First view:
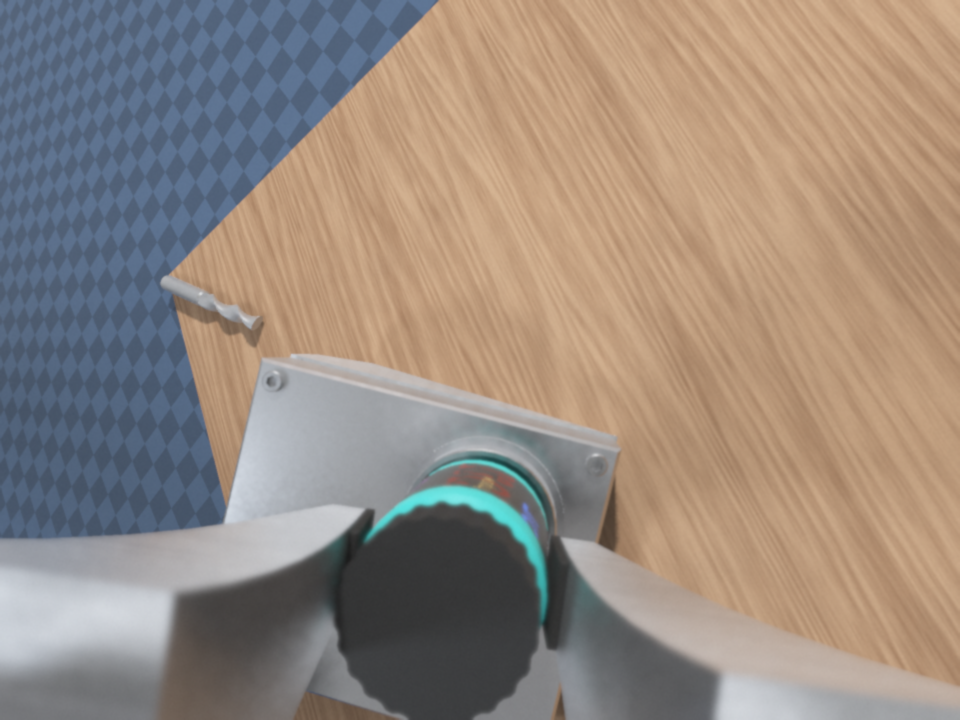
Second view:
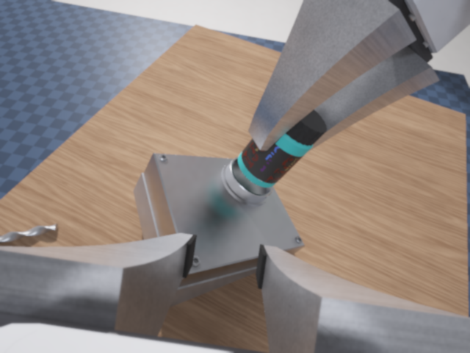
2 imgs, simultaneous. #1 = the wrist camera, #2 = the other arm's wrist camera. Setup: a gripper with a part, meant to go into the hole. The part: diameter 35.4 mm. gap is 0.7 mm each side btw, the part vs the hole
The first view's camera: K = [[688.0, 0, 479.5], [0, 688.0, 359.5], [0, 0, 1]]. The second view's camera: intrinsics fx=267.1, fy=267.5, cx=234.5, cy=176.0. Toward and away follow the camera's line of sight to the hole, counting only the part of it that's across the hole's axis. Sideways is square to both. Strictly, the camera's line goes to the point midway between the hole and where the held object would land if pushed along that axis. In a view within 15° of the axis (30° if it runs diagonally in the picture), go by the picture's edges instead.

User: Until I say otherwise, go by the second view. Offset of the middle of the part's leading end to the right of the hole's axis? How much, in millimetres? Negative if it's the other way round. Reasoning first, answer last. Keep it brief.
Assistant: Leading end at (256, 170), hole at (252, 175)
Gap along the axis ≈ 5.6 mm
Pushed straight in, it lands at (252, 174)
Its miss has a component of 0.6 px to the left
Scale that way ≈ 1.28 px/mm
Offset = 0.6 / 1.28 = 0.5 mm
Answer: -0.5
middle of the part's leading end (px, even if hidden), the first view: (475, 531)
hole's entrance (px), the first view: (477, 527)
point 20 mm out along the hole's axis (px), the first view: (467, 549)
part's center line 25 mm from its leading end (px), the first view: (461, 560)
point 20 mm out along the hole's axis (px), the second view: (267, 158)
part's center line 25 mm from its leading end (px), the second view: (275, 148)
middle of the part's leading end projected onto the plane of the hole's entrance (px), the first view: (477, 525)
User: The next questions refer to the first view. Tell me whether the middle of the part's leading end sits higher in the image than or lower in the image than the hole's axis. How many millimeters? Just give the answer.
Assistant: 0.5 mm higher
